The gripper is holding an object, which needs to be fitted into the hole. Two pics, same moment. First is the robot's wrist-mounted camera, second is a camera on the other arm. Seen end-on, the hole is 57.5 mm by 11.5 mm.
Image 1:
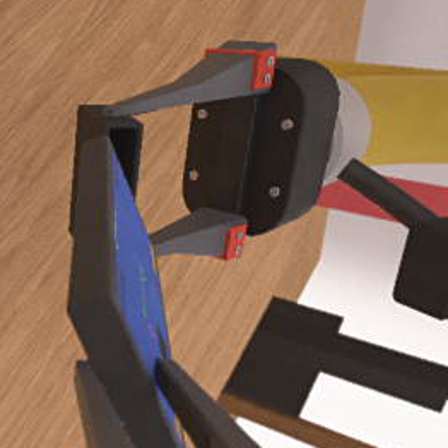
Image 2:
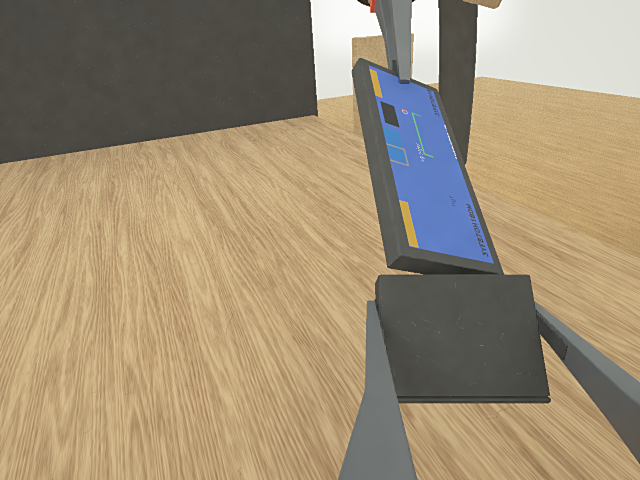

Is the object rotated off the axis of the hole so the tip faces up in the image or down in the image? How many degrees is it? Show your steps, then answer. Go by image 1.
Tip at (119, 201)
50 mm back along its center line: (122, 254)
If it were straight, that would be at (160, 243)
The difference has a component of 12.2 px down in the image
At about 2.79 px/mm, that's 12.2 / 2.79 = 4.4 mm
Its back end leans asin(4.4 / 50) = 5° that way, so its tip points up in the image
Answer: up, 5°
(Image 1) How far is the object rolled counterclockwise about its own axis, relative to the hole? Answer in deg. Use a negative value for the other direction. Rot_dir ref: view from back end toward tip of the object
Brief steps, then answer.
Across its tip, its midline runs from (106, 206) to (132, 196)
Matched to the hole, that would run from (106, 200) to (133, 202)
So it's rolled about 26° counterclockwise
Answer: 26
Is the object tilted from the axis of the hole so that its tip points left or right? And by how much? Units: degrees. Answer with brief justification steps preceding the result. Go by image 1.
Tip at (119, 201)
50 mm back along its center line: (122, 254)
If it were straight, that would be at (160, 243)
The difference has a component of 35.0 px left
At about 2.94 px/mm, that's 35.0 / 2.94 = 11.9 mm
Its back end leans asin(11.9 / 50) = 14° that way, so its tip points right
Answer: right, 14°
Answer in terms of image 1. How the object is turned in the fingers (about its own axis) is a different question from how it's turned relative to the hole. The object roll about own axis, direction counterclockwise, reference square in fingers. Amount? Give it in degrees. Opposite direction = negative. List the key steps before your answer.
Across its tip, its midline runs from (106, 206) to (132, 196)
Square in the fingers, that would run from (106, 200) to (133, 202)
So it's rolled about 27° counterclockwise
Answer: 27
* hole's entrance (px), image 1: (116, 199)
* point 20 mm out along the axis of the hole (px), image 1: (131, 213)
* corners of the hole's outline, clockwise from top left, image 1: (109, 128), (138, 128), (123, 264), (96, 264)
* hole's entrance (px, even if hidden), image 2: (449, 279)
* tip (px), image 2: (448, 271)
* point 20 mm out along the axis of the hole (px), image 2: (444, 234)
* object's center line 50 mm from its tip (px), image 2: (423, 182)
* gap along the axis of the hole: 3.1 mm
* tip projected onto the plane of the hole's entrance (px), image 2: (449, 278)
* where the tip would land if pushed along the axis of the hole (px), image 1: (117, 199)
